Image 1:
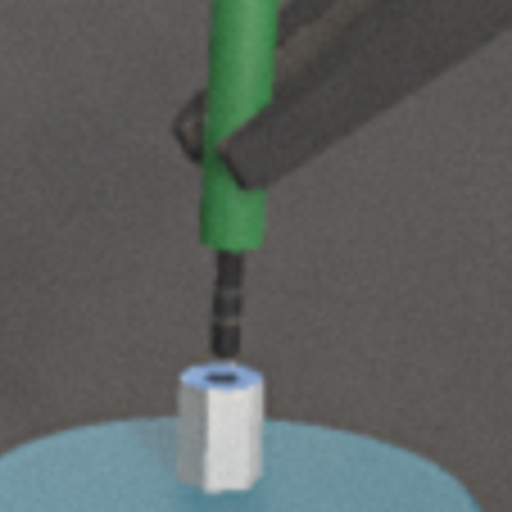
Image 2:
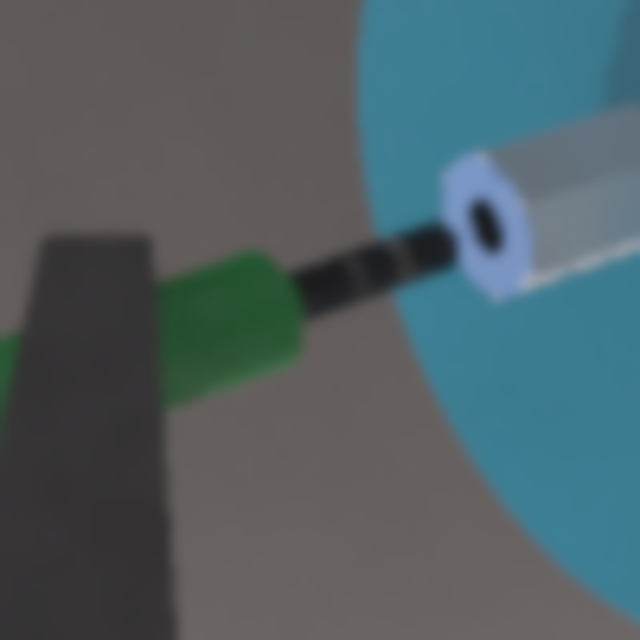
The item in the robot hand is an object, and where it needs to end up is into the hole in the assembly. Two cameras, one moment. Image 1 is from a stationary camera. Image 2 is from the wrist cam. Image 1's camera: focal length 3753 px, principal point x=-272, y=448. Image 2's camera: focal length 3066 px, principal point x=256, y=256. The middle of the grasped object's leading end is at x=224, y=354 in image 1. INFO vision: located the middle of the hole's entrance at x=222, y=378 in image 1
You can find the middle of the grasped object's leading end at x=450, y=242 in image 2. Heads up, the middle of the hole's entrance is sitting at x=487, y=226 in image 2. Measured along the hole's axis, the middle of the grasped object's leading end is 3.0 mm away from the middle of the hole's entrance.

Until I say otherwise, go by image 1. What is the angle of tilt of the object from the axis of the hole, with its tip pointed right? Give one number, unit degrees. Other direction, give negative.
-1
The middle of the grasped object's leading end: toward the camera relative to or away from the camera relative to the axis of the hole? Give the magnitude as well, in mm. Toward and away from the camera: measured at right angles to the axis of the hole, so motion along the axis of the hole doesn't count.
toward, 0.2 mm
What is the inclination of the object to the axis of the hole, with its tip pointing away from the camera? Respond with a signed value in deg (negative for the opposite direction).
-1
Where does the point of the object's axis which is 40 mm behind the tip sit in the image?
x=243, y=23
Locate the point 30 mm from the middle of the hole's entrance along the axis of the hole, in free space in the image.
x=231, y=133
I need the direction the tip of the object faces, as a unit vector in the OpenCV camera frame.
[-0.01, 0.94, 0.33]
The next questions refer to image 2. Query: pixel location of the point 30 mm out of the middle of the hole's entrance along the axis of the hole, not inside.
x=83, y=364
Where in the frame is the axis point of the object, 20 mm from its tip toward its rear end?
x=187, y=336
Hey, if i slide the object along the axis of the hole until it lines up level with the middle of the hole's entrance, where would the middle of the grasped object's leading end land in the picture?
x=487, y=229
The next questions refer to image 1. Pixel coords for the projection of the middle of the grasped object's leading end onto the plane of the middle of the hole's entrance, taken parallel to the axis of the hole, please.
x=223, y=378
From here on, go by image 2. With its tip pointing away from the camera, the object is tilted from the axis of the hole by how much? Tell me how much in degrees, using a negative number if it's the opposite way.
1
